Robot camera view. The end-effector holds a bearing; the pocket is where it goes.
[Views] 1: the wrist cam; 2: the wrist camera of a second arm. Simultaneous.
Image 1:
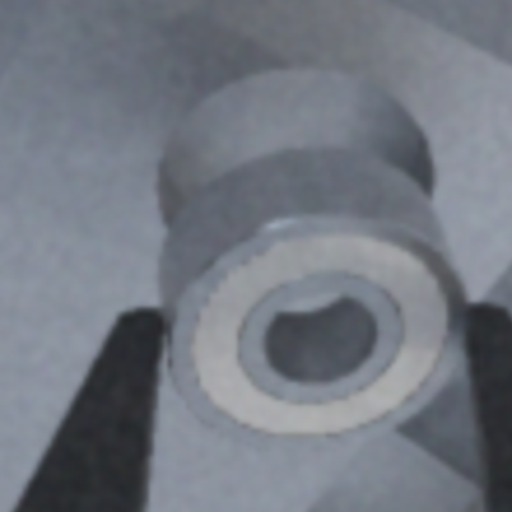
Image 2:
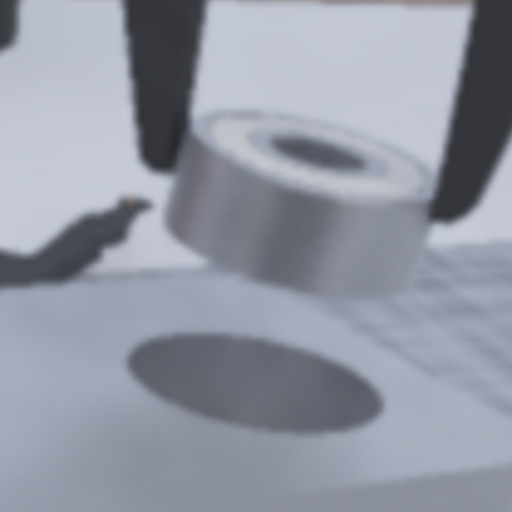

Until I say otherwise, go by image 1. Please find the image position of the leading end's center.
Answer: (302, 268)
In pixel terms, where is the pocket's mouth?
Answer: (296, 186)
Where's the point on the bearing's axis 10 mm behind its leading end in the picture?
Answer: (320, 339)
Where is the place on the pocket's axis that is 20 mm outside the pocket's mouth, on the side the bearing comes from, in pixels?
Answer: (310, 316)
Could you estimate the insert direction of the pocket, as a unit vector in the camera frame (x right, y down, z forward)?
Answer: [-0.08, -0.51, 0.86]
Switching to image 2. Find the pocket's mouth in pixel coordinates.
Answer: (253, 380)
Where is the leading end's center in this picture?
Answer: (285, 246)
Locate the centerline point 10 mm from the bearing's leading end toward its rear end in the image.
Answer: (317, 153)
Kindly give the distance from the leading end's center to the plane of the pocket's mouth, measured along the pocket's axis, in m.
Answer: 0.0147
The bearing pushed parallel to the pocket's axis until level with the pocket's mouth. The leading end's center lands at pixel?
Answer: (254, 376)
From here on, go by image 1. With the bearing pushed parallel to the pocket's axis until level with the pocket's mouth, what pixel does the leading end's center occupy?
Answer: (292, 176)
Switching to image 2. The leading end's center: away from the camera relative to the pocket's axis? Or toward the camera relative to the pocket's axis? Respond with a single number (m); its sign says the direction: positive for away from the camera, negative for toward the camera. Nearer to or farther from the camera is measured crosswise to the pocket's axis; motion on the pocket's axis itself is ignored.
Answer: 0.0013
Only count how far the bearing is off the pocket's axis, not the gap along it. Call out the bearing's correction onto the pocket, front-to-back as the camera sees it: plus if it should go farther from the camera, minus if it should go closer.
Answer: -1.3 mm
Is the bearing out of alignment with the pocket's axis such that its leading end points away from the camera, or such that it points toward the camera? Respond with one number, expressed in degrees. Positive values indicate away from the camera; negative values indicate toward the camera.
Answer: 1.1
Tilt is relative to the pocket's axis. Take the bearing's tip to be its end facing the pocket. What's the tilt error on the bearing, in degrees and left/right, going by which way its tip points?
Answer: 5.1° left
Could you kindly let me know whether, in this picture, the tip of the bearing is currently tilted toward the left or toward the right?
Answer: The tip is tilted toward the left.
